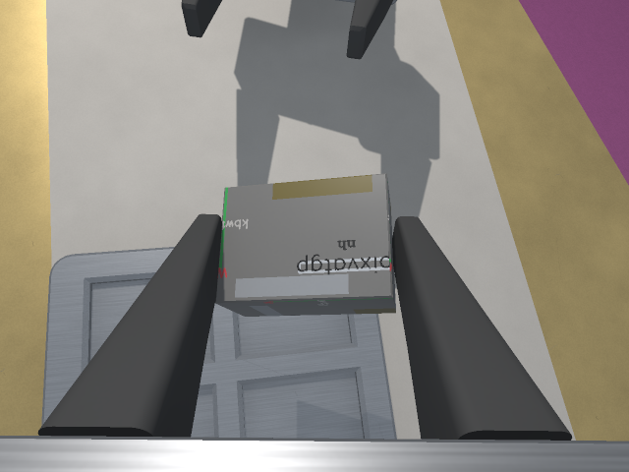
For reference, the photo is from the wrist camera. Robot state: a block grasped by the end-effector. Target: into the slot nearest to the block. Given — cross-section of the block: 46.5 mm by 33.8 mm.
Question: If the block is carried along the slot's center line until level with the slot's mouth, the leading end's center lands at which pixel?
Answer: [299, 296]

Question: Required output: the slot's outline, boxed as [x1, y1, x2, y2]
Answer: [234, 261, 353, 355]

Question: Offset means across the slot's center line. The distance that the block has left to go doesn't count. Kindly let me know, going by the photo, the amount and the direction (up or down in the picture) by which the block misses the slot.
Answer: Up, 4.7 mm

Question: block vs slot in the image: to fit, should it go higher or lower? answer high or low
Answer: low

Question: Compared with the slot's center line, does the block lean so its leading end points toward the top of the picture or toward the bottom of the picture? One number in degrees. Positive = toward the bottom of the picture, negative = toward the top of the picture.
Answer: 2

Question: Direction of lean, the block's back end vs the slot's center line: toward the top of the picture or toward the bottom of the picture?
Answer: Up

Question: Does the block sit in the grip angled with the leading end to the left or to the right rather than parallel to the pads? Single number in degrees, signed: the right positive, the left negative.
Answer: 13

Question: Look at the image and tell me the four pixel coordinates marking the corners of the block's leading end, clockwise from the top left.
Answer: [252, 217], [389, 207], [394, 311], [246, 315]

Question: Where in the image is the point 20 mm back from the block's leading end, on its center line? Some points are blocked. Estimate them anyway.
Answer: [304, 241]

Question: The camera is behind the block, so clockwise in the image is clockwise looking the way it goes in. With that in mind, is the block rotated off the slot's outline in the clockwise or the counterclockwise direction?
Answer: It's rotated off in the clockwise direction.

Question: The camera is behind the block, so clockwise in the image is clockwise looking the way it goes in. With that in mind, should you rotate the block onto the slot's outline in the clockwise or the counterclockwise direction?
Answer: Rotate it in the counterclockwise direction.

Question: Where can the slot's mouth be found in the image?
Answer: [293, 306]

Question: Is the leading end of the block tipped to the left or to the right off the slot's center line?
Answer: Right

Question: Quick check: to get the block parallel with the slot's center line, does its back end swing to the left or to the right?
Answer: Right

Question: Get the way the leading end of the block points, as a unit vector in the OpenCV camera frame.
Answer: [0.21, 0.32, 0.92]

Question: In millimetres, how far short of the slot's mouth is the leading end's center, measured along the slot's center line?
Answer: Hard to tell from nearly end-on: about 56 to 78 mm. A look from the side would settle it.

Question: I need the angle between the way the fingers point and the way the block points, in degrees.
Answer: 61°
